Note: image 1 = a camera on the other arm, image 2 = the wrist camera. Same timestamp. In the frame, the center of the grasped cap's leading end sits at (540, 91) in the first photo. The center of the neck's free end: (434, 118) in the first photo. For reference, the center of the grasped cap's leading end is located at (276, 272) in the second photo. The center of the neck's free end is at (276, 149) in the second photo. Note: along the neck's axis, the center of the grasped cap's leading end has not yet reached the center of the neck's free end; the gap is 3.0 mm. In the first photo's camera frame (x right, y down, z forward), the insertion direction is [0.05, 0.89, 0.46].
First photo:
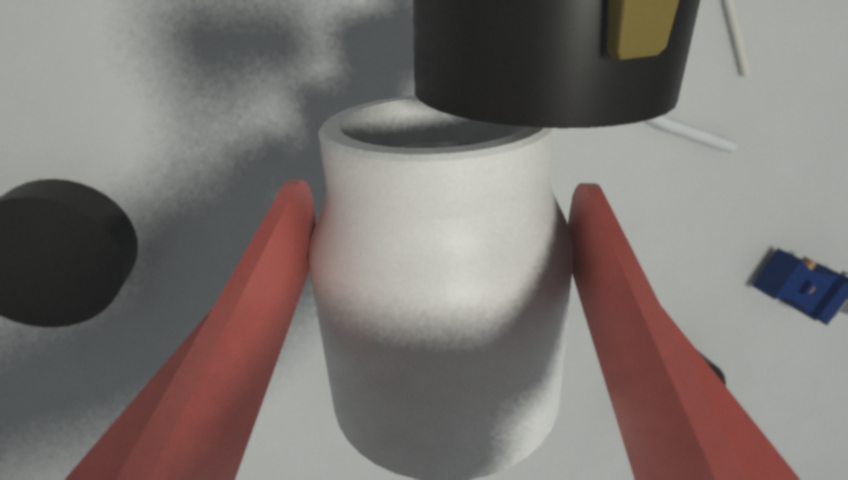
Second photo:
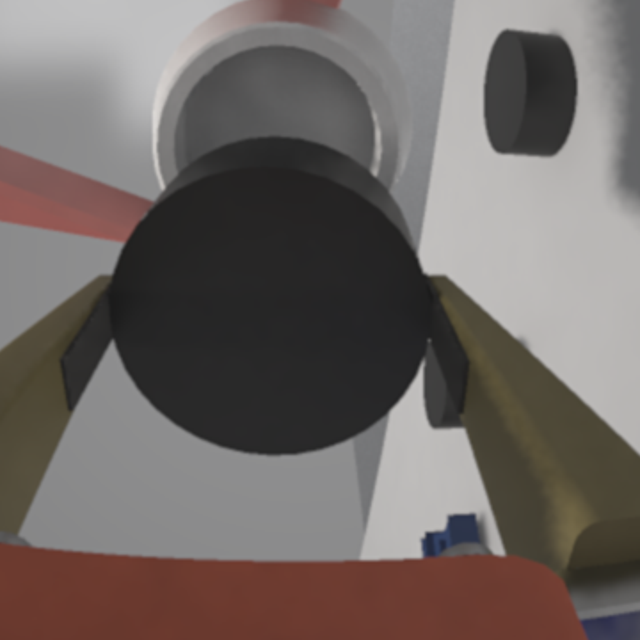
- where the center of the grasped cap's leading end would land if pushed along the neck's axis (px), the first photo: (539, 105)

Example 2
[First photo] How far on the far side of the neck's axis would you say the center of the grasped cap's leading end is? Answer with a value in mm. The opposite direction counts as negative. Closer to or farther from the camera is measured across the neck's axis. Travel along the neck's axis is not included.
8.9

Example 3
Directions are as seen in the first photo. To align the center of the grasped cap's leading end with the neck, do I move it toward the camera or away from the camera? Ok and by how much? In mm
8.9 mm toward
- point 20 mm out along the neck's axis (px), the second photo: (271, 172)
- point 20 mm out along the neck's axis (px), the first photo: (430, 14)
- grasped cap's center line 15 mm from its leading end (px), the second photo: (270, 305)
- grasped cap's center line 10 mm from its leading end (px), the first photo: (544, 42)
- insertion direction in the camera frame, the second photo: [0.01, -0.36, 0.93]
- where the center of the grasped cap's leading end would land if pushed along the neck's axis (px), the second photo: (277, 267)

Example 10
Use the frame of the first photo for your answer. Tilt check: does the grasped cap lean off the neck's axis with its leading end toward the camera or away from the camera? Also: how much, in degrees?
1 degree away

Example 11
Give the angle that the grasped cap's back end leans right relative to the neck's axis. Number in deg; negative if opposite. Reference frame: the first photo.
2

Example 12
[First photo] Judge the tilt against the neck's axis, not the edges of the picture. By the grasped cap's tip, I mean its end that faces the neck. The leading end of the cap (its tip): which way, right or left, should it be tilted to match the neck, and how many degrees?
Right, 2°

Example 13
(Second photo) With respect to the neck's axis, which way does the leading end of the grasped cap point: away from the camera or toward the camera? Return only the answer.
toward

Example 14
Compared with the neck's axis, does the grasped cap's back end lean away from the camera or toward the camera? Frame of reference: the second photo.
away

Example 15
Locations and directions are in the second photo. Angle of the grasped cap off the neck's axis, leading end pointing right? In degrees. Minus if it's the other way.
1

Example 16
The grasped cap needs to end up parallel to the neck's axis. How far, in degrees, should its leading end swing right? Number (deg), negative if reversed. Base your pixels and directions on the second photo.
-1
